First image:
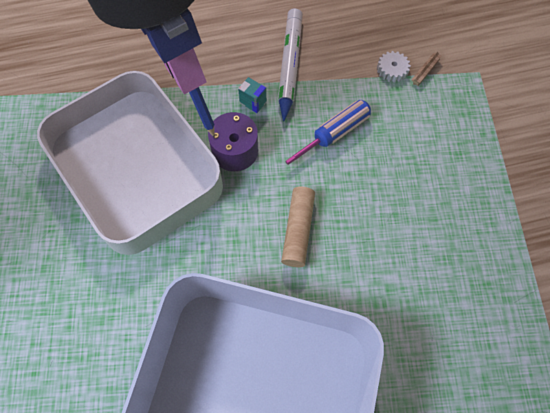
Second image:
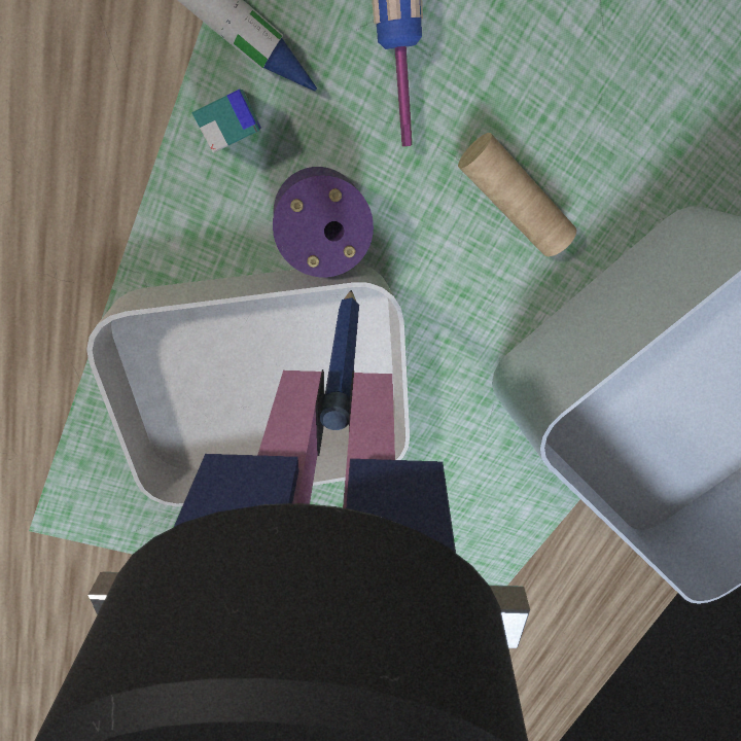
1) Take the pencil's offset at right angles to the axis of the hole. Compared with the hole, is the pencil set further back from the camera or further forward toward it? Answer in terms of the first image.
Further forward
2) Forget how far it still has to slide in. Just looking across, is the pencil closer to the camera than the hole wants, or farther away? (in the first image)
closer
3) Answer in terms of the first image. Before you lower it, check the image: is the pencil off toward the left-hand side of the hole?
Yes
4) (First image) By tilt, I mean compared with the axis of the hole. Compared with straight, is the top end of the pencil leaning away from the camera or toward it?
Away
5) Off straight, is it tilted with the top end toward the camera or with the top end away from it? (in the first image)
Top away
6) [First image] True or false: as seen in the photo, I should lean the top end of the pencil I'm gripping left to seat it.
False
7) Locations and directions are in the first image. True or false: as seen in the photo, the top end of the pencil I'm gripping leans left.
True
